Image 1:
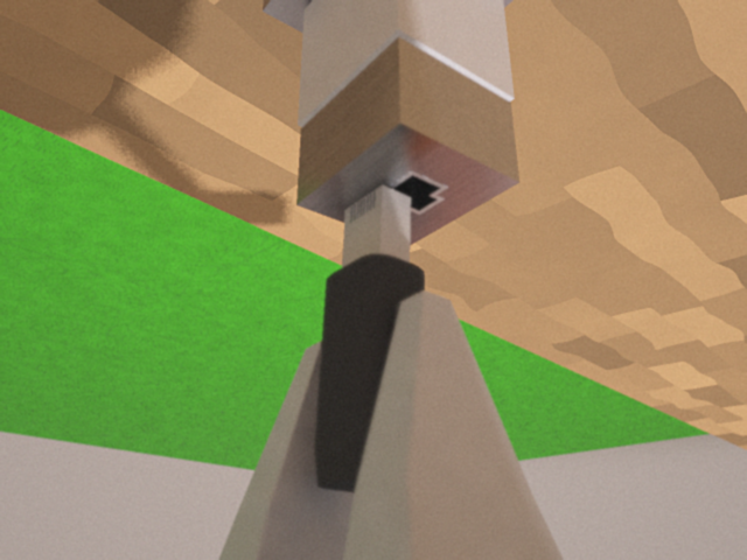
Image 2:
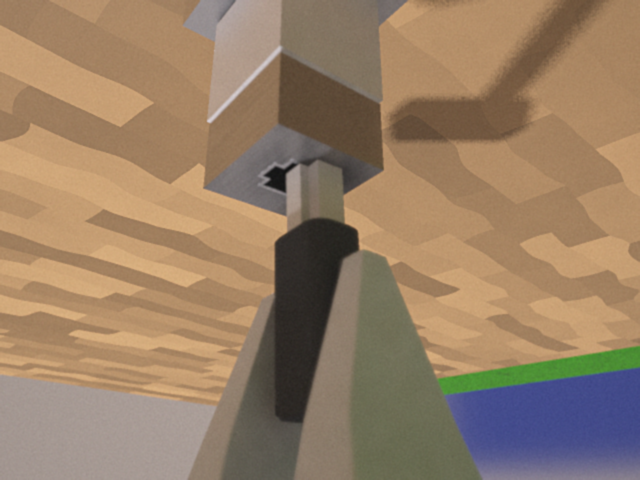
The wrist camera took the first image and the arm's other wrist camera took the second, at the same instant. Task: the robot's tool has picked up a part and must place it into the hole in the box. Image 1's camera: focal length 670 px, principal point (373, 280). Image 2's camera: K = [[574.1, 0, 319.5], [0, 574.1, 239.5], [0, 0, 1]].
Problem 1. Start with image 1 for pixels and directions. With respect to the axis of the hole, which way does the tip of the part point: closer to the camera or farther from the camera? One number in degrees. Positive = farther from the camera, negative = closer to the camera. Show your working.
If it were straight, the part would be seen about 58° from end-on
It's seen about 59° from end-on
Its rear end leans 59 - 58 = 1° farther from the camera, so its tip points closer to the camera
Answer: -1
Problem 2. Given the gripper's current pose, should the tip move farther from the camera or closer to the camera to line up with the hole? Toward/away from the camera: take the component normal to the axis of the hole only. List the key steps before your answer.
Image 1: tip at (377, 202), hole at (405, 195)
Image 2: tip at (313, 175), hole at (290, 178)
Let g be the gap along the axis, d the offset away from image 1's camera, and s the offset to the right in image 1
s ≈ -5.3 mm
In image 1 it looks 1.2 mm out along the axis: 0.85 g + 0.53 d + 0.01 s = 1.2
In image 2 it looks -0.9 mm out along the axis: 0.86 g - 0.51 d + 0.05 s = -0.9
Solving: g = 0.3 mm, d = 1.8 mm
Answer: closer
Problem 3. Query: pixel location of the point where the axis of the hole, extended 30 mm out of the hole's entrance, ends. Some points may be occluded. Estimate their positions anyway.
(409, 348)
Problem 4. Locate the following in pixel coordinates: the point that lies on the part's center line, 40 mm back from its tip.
(369, 413)
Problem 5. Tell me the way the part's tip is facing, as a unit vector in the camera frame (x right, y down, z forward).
[0.03, -0.91, 0.42]
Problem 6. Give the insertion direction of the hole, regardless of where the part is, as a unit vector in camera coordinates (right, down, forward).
[0.00, -0.91, 0.42]
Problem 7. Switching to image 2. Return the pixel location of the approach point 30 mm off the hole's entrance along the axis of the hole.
(286, 306)
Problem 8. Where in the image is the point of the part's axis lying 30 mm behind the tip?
(318, 304)
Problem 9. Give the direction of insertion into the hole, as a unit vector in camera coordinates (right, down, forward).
[0.00, -0.91, 0.42]
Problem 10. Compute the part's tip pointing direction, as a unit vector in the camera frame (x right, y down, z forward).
[-0.03, -0.90, 0.43]
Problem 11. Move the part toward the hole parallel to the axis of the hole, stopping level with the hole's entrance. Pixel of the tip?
(313, 174)
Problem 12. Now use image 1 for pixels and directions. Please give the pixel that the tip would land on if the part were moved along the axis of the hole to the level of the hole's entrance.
(377, 201)
